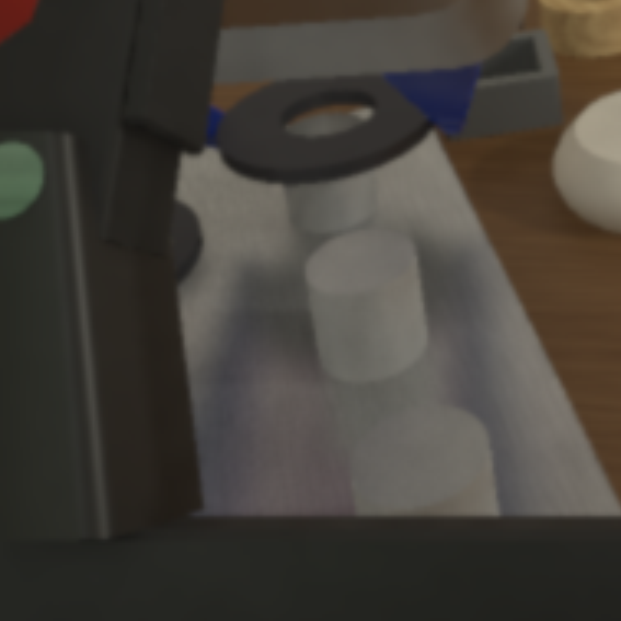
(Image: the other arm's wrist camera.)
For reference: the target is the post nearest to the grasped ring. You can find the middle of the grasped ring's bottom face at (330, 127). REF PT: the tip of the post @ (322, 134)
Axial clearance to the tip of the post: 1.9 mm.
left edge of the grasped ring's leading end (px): (219, 150)
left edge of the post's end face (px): (275, 143)
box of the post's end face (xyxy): [275, 112, 367, 157]
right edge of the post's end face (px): (367, 125)
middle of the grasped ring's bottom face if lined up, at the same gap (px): (321, 128)
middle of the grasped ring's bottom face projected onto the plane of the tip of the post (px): (331, 133)
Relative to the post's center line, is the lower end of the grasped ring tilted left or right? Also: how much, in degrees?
0.0°
